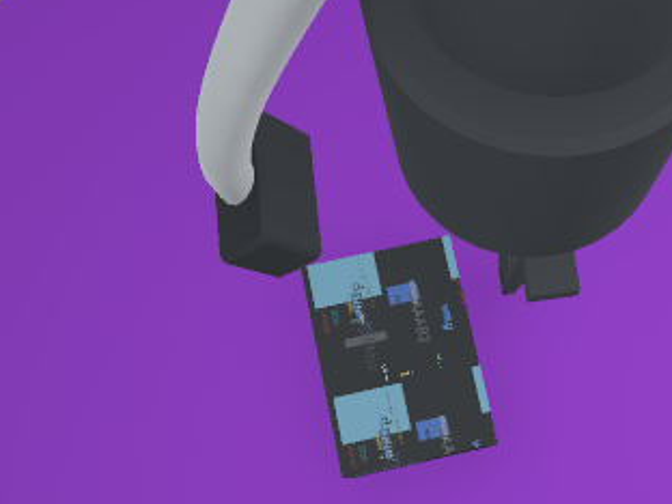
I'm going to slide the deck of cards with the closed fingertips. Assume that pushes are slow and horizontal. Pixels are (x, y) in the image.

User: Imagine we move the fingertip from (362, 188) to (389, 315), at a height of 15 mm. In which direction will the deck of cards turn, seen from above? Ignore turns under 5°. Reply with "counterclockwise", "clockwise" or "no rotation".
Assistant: no rotation
